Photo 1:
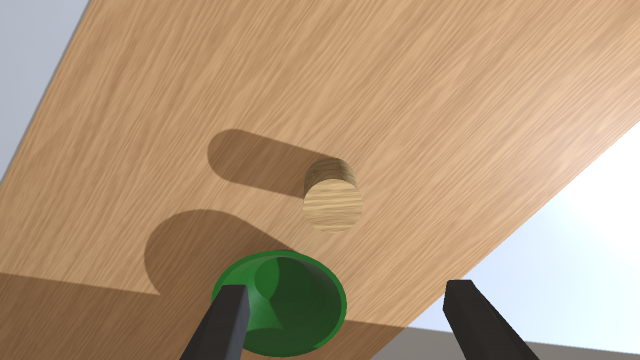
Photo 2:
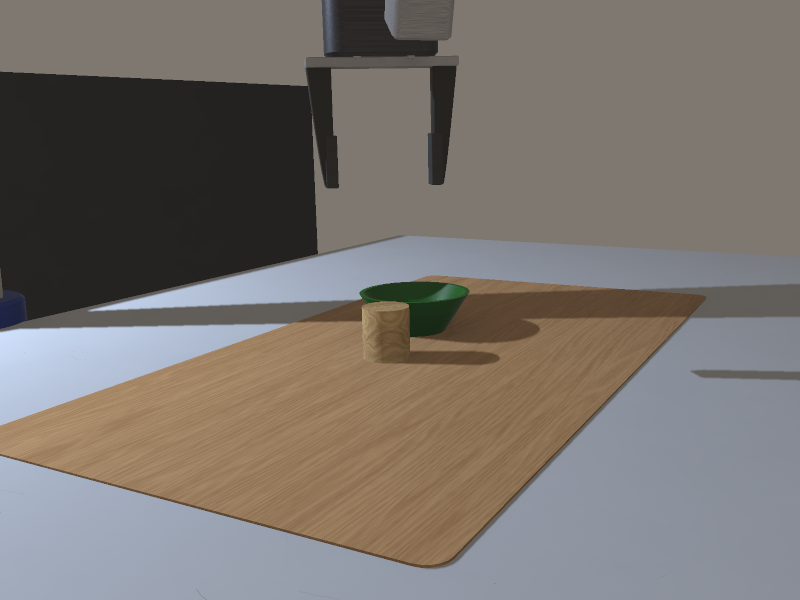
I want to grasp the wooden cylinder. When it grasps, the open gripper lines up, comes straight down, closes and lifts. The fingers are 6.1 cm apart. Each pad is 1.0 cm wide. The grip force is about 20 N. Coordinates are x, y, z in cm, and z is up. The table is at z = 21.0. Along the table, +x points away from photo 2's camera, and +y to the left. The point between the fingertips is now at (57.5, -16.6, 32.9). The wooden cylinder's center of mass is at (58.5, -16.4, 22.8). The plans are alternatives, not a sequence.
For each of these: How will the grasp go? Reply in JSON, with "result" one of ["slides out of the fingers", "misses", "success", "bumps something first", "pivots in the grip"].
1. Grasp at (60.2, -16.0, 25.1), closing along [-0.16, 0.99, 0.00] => {"result": "misses"}
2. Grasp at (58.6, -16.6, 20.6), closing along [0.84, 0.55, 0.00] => {"result": "bumps something first"}
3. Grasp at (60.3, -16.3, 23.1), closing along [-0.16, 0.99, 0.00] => {"result": "slides out of the fingers"}
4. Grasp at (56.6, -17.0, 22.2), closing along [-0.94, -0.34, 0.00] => {"result": "bumps something first"}
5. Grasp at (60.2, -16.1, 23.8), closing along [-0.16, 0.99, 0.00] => {"result": "slides out of the fingers"}
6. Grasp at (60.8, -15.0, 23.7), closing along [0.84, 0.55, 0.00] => {"result": "bumps something first"}
